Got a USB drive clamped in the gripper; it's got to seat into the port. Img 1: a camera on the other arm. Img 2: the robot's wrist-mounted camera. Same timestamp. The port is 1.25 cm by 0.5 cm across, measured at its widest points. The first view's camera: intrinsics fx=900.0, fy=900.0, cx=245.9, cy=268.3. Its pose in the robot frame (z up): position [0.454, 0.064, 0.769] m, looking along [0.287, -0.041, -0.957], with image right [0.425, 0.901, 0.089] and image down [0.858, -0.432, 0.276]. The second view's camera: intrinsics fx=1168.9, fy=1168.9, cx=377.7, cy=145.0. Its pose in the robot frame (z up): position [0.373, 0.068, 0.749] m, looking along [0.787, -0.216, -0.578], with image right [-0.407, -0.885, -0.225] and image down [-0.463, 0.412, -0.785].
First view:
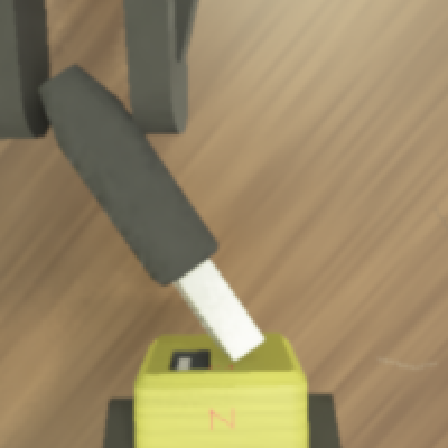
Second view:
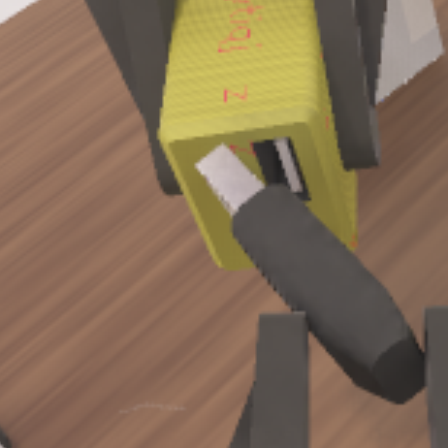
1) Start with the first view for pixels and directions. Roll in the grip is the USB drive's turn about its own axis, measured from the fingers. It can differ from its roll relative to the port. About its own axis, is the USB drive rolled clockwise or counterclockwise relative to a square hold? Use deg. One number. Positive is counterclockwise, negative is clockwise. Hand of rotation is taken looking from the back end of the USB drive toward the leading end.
+22
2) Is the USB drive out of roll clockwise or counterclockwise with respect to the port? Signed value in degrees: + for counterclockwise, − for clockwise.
+10
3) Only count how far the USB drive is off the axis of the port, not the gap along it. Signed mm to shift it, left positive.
6.3 mm
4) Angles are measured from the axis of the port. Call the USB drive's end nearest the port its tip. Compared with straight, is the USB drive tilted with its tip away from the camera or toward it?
It's tilted with its tip away from the camera.
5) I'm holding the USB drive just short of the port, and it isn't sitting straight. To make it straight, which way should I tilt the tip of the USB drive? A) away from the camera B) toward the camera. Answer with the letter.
B
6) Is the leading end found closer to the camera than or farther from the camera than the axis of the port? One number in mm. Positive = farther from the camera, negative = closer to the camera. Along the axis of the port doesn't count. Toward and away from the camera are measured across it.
-2.0
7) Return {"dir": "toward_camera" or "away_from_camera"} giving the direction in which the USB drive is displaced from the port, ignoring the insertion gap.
{"dir": "toward_camera"}
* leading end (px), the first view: (240, 343)
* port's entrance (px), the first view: (190, 359)
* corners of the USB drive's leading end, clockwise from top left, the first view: (217, 347), (245, 327), (265, 340), (234, 362)
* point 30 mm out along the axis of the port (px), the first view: (184, 119)
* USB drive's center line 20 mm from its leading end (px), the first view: (148, 210)
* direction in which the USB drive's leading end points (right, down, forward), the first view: [0.55, 0.82, 0.17]
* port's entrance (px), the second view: (282, 172)
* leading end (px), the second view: (229, 182)
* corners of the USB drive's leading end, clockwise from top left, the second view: (193, 164), (223, 141), (262, 199), (234, 220)
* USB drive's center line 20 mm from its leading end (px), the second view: (310, 271)
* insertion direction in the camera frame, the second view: [-0.03, -0.73, 0.69]
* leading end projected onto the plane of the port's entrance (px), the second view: (229, 169)
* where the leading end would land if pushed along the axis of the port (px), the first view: (241, 361)
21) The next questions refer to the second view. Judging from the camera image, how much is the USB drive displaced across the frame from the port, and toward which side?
6.6 mm toward the left
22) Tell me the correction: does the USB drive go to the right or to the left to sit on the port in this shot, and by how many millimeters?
To the right, 6.6 millimeters
